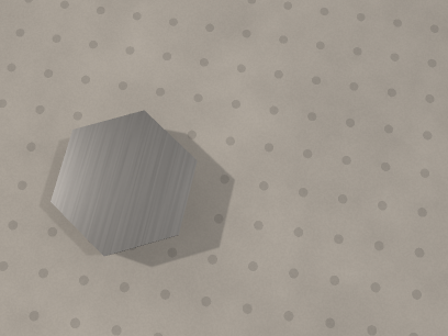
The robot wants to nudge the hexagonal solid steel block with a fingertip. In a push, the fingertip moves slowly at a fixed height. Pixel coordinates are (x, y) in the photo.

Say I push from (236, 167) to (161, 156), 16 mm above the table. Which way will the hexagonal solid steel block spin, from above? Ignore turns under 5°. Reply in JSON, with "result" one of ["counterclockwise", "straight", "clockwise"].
{"result": "counterclockwise"}

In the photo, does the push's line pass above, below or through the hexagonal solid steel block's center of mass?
Above it

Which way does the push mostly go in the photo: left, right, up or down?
left
